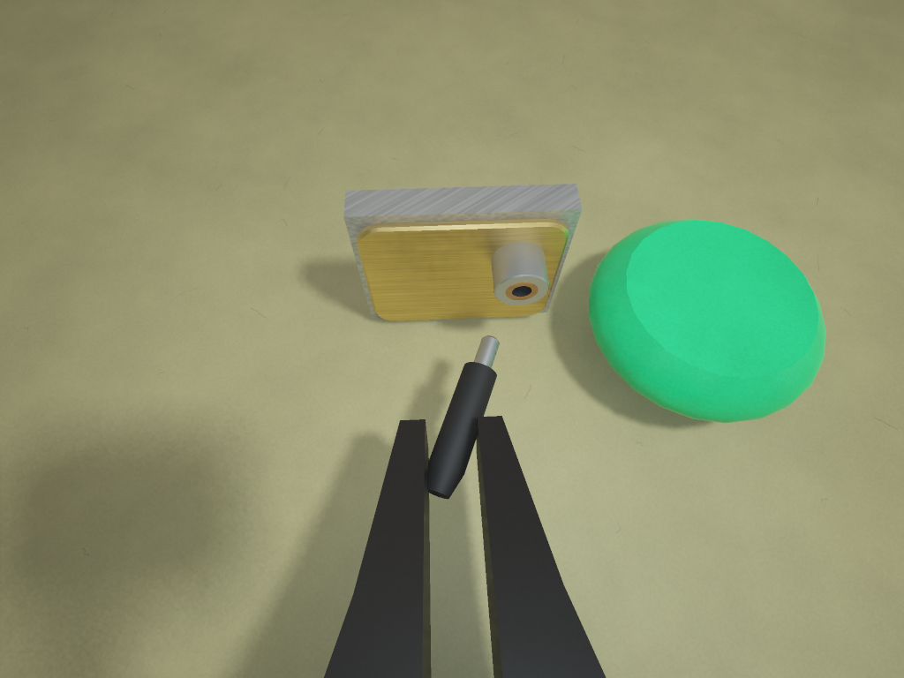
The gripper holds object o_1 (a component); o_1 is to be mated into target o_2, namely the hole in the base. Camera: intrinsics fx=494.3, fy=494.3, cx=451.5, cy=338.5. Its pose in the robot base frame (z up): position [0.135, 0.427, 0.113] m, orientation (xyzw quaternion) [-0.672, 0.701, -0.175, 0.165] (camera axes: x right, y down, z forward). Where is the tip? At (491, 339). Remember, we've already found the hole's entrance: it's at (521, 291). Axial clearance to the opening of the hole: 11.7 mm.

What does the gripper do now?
Swing the component's rear end 21 degrees right and 4 degrees farther from the camera, pivoting on its tip. Shift the component 10.4 mm right and 5.7 mm closer to the camera. Then guide it straight in.

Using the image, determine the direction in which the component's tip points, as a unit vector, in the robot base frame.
[0.93, -0.37, -0.01]

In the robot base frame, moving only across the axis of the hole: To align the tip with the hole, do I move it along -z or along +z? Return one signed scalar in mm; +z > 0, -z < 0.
+7.3

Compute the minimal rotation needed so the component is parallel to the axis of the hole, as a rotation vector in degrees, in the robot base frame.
[0, 0, 22]

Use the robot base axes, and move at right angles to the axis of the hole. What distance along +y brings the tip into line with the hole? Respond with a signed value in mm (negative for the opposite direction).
-9.4

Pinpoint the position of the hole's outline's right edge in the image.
(531, 290)

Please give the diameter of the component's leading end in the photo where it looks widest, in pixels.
13 px

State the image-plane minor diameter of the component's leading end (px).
6 px

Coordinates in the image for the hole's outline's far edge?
(522, 296)

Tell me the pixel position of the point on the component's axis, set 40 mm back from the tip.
(446, 466)

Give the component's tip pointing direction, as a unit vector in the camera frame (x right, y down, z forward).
[0.33, -0.83, 0.45]

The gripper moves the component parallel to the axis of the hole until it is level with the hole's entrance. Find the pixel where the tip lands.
(488, 305)
